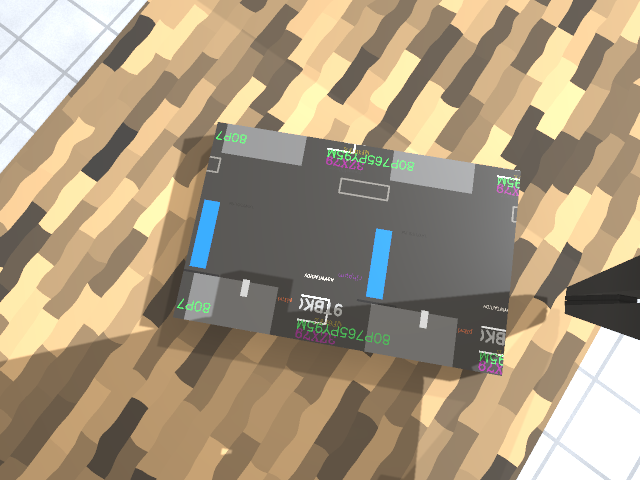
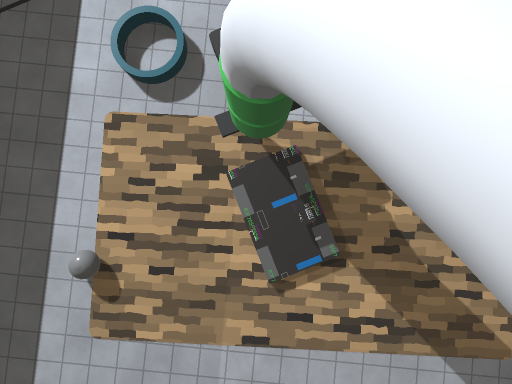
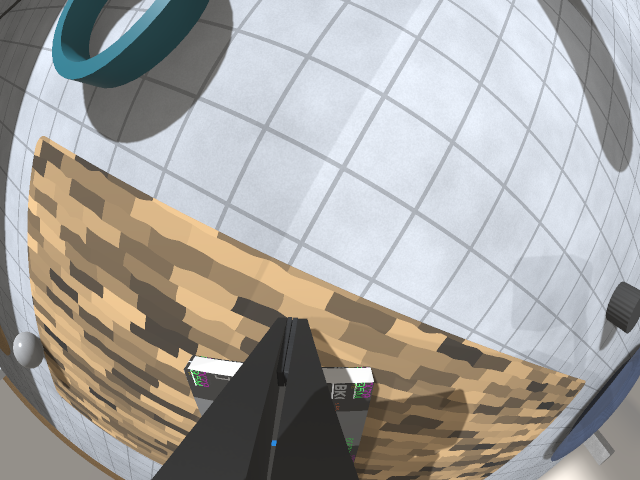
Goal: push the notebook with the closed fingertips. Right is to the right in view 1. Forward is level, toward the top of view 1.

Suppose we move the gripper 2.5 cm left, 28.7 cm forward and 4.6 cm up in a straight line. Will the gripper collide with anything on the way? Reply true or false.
false
